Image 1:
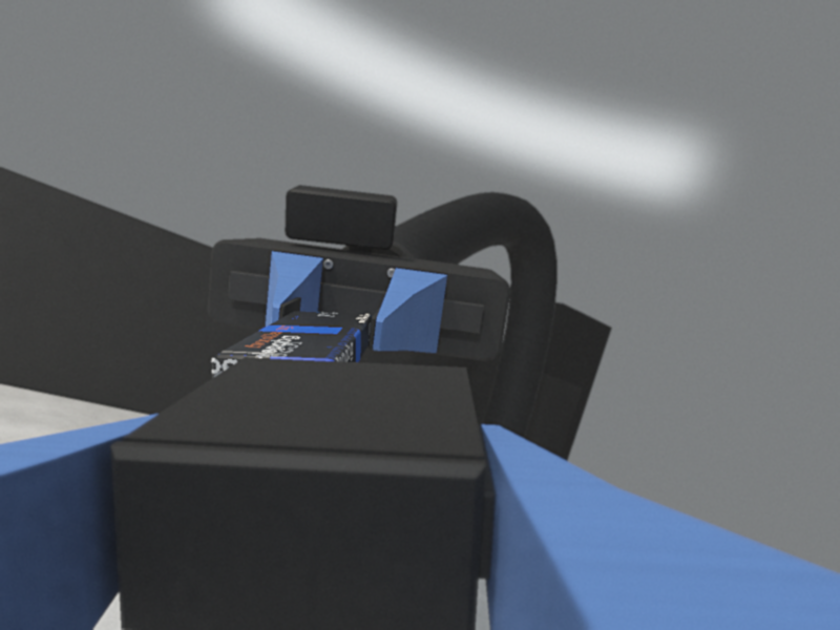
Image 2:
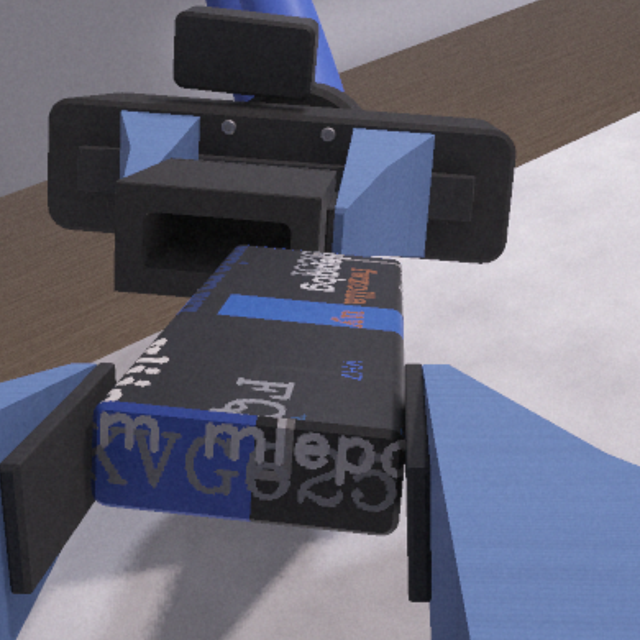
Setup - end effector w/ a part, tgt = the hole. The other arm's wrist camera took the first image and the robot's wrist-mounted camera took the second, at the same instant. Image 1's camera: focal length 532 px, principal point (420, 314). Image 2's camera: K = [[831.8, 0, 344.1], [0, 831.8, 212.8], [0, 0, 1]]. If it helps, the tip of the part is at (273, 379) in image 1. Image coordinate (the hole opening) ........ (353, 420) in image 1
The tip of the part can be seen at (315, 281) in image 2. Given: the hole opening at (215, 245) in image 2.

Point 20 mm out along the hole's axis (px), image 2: (194, 266)
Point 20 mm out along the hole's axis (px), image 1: (366, 392)
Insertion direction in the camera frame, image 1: [-0.03, 0.16, -0.99]
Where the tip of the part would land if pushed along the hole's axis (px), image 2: (326, 252)
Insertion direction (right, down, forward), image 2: [0.06, -0.18, 0.98]
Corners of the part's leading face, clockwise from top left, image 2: (237, 247), (398, 262), (393, 315), (234, 299)
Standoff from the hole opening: 25.4 mm
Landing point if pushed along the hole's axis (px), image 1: (237, 412)
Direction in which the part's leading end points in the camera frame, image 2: [0.06, -0.18, 0.98]
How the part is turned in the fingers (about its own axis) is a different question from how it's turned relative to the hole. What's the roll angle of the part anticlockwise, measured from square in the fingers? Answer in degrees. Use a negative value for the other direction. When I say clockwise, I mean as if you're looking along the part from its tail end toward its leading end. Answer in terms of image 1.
-6
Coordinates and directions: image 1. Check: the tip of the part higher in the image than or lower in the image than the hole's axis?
Higher
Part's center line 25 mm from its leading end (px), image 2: (301, 319)
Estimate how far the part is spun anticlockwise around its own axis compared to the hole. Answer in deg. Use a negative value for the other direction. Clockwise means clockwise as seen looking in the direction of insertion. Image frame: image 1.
-1
